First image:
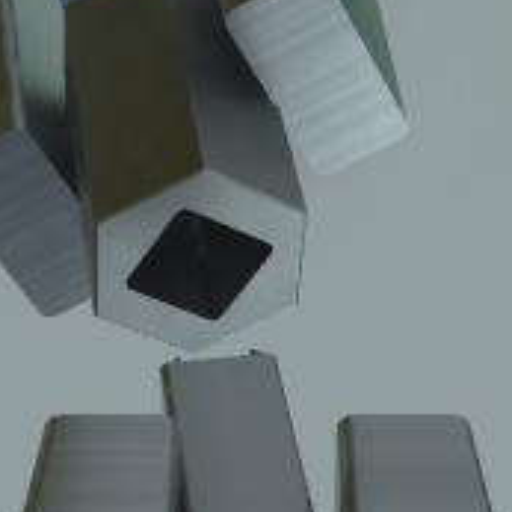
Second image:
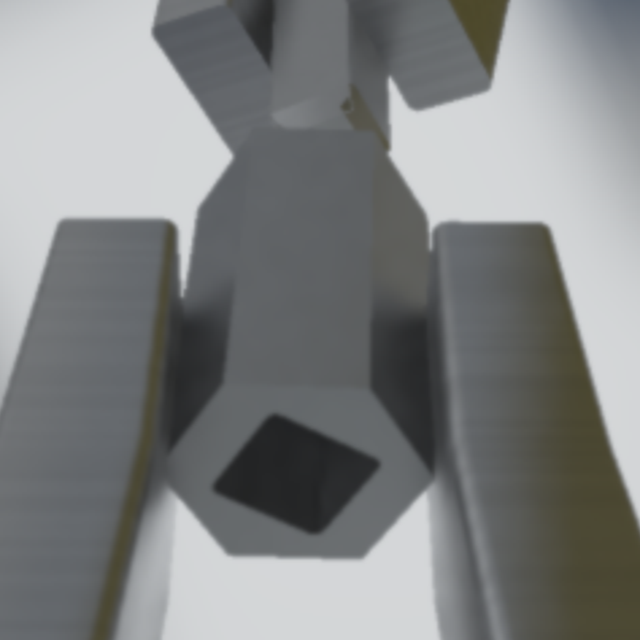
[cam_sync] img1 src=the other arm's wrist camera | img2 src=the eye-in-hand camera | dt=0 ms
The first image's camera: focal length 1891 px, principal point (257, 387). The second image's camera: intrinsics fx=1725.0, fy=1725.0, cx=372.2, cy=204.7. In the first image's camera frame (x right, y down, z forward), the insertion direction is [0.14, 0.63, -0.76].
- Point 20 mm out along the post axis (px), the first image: (188, 249)
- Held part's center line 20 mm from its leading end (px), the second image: (303, 354)
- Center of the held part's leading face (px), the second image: (312, 210)
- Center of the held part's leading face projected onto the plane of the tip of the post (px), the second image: (314, 123)
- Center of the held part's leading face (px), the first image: (199, 266)
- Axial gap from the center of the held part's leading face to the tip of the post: 13.0 mm
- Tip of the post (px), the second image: (330, 145)
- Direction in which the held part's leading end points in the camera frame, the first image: [0.15, 0.69, -0.71]
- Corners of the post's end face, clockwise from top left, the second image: (277, 130), (349, 102), (383, 159), (312, 185)
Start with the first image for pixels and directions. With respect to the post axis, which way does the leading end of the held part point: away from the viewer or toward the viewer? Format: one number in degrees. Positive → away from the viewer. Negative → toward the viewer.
+4
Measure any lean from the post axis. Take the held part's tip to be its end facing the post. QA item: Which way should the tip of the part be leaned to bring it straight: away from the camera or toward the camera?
The tip should be leaned 4° toward the camera.
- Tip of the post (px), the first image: (216, 388)
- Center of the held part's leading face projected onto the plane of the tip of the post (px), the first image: (218, 359)
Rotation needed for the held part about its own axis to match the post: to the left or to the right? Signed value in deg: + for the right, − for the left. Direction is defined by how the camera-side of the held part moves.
-33
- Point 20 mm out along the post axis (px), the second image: (330, 283)
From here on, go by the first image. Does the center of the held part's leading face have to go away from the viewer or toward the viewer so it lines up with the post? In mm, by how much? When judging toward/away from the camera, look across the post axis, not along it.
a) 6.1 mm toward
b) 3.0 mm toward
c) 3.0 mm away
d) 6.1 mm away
c
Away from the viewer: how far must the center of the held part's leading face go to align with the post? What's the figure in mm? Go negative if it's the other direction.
+3.0
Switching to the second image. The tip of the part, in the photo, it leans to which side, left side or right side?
right
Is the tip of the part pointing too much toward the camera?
No
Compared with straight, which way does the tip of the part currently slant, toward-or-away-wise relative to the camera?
Away from the camera
